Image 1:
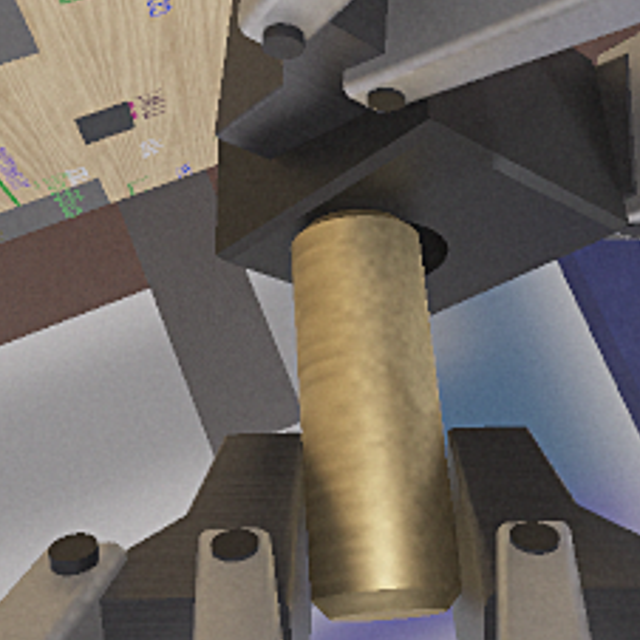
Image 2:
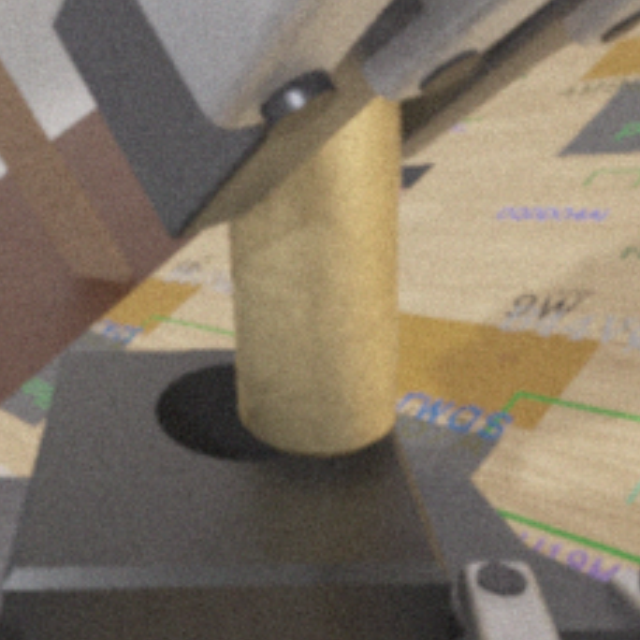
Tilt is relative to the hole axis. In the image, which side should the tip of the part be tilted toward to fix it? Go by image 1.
Right
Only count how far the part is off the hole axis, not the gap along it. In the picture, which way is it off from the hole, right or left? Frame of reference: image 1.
left
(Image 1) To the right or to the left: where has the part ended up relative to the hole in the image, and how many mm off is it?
To the left, 2.7 mm
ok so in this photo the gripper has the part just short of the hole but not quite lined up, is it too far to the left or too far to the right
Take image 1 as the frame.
too far to the left
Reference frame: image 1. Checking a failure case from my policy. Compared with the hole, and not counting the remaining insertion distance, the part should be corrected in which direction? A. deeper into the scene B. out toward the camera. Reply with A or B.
A
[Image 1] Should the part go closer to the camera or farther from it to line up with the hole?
Farther
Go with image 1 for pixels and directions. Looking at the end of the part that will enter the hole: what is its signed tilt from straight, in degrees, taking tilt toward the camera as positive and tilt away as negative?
2.5°
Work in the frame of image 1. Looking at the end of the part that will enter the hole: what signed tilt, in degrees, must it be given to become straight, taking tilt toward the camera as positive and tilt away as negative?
-2.5°
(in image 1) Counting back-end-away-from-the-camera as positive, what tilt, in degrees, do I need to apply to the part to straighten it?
-2.5 degrees
